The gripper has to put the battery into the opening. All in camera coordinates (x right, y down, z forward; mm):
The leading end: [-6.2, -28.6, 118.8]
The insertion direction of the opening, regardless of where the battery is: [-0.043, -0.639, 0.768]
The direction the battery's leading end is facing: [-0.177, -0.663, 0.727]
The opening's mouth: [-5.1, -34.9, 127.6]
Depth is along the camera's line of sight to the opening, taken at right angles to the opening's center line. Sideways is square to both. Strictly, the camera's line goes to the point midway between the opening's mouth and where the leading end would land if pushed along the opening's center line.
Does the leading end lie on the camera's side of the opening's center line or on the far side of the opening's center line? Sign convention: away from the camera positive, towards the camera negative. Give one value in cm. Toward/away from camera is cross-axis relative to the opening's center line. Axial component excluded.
-0.08

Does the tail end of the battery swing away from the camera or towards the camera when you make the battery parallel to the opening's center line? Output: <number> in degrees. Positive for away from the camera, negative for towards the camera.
-2.5

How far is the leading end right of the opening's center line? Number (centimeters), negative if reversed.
-0.16

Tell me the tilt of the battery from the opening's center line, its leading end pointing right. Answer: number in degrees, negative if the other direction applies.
-7.8
